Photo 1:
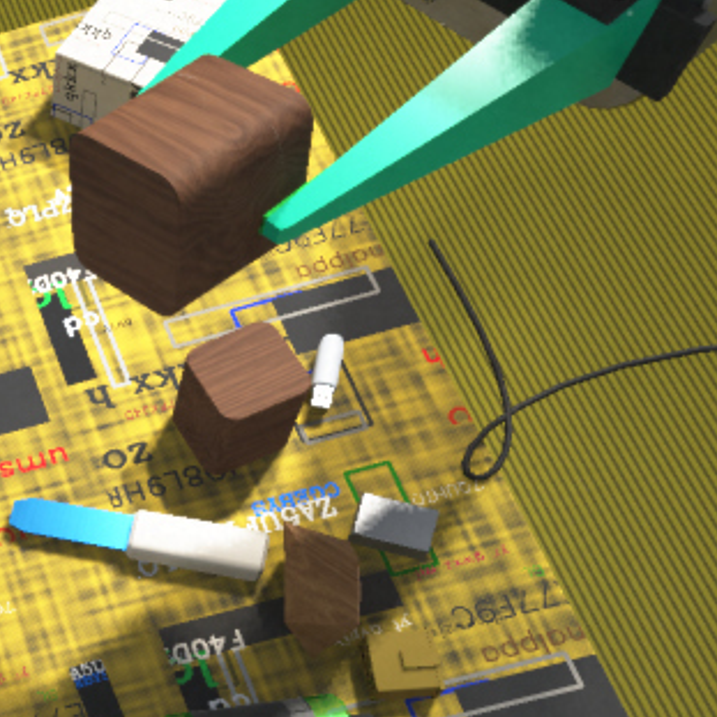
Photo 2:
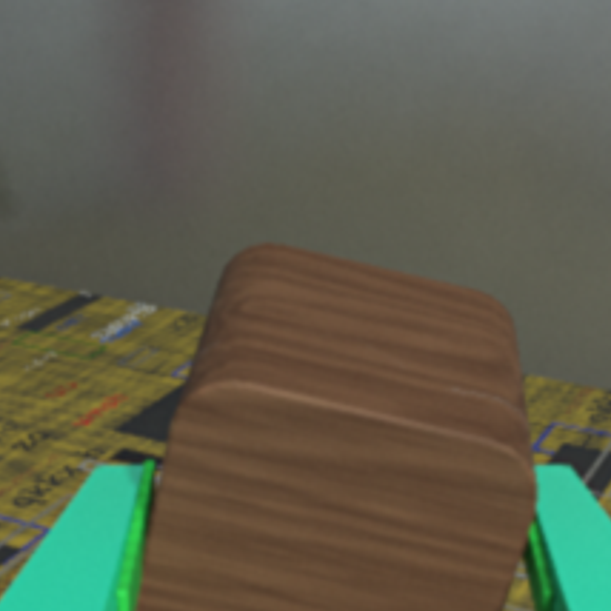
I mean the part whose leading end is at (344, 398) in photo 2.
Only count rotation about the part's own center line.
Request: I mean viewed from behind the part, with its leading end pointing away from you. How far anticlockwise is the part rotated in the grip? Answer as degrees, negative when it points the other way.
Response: -13
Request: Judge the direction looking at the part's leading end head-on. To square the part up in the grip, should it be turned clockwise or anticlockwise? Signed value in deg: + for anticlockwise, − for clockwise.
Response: -13
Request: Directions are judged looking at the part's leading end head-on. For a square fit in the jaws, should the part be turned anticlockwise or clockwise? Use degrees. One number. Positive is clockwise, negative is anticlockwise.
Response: 13
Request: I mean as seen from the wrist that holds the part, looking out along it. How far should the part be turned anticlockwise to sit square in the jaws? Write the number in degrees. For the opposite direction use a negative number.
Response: 13
